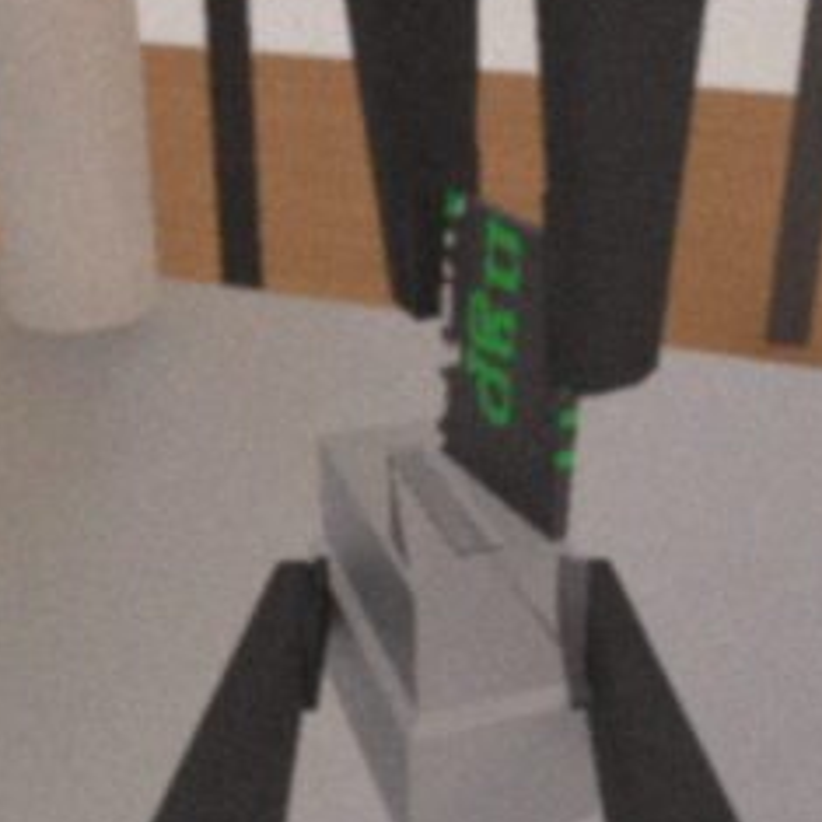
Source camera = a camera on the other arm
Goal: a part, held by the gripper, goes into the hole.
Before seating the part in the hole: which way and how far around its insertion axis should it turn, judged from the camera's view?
clockwise 11°
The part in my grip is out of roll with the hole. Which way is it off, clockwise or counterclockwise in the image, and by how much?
Counterclockwise, by 11°.
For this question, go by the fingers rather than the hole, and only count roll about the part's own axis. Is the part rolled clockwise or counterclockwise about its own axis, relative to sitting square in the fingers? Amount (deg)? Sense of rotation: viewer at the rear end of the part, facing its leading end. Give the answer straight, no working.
0°
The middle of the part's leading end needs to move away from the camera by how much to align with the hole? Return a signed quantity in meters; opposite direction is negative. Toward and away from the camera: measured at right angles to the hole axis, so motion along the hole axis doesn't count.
0.0013
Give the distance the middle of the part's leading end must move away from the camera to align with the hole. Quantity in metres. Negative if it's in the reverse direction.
0.0013
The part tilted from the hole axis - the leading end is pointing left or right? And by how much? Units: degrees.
3° left
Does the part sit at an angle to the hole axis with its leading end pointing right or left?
left
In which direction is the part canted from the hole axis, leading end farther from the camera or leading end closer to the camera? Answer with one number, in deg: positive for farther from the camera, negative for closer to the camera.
2
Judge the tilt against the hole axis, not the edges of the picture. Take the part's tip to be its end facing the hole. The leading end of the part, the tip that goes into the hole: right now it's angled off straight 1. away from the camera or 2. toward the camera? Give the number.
1
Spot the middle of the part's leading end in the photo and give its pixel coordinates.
(497, 491)
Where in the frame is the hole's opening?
(438, 493)
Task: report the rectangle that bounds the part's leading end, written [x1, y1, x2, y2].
[436, 446, 566, 544]
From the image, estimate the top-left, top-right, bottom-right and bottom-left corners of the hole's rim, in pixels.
(388, 450), (421, 445), (497, 543), (459, 550)
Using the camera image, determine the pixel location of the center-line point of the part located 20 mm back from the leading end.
(508, 327)
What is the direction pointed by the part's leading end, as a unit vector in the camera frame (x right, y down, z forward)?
[-0.05, 0.92, 0.38]
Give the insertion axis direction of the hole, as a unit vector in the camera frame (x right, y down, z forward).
[0.00, 0.94, 0.35]
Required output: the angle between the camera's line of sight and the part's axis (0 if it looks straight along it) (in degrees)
61
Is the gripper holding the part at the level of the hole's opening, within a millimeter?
yes
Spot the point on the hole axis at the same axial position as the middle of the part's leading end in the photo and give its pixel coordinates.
(438, 486)
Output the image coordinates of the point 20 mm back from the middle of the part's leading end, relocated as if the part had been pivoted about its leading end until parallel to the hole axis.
(498, 324)
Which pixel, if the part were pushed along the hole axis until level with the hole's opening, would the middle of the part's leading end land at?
(497, 498)
